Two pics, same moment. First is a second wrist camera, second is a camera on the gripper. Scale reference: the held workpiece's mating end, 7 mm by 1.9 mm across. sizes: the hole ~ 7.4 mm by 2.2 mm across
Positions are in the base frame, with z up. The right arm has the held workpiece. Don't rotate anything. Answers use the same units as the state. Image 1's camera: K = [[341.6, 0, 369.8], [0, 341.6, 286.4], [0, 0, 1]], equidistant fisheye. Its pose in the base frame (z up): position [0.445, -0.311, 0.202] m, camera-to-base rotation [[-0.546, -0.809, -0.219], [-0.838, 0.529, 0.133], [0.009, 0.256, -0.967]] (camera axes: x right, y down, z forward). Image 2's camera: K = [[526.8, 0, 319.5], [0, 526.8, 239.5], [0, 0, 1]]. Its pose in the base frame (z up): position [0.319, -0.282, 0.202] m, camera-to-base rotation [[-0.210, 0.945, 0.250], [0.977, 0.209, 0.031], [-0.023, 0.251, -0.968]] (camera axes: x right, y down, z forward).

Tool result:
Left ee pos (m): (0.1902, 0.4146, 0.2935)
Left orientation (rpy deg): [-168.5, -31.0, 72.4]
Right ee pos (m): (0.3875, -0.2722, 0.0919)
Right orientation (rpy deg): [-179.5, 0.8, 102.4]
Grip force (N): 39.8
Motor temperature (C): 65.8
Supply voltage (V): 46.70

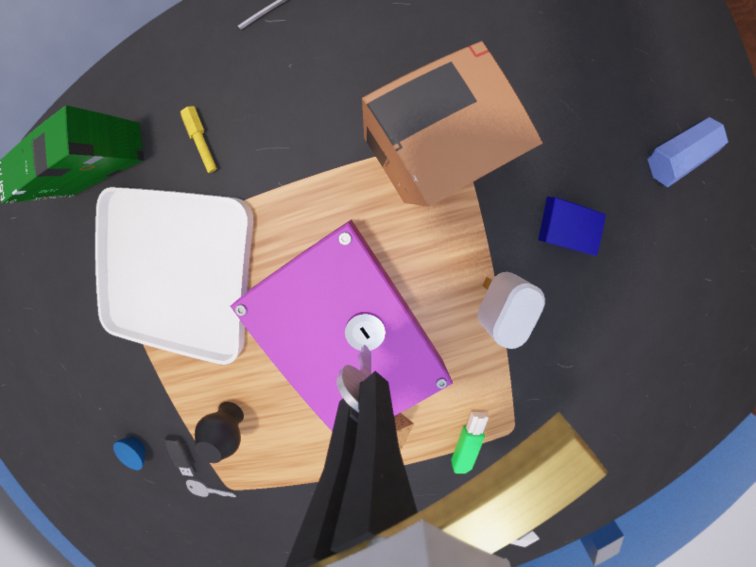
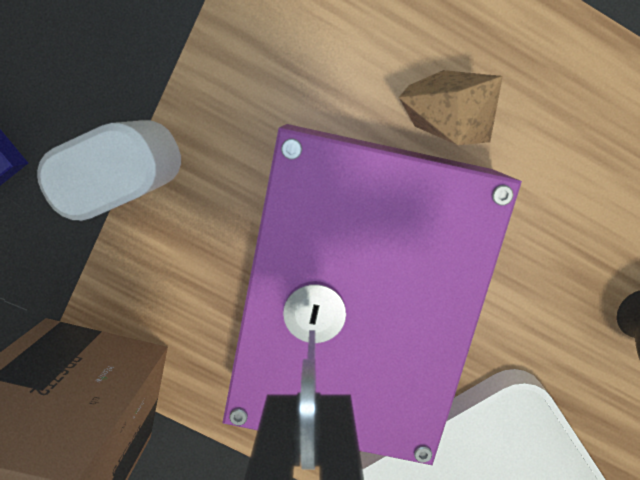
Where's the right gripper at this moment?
(0.3875, -0.2722, 0.0919)
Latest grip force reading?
39.8 N
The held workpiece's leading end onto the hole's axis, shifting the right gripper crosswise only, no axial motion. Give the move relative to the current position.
(0.0000, 0.0000, 0.0000)
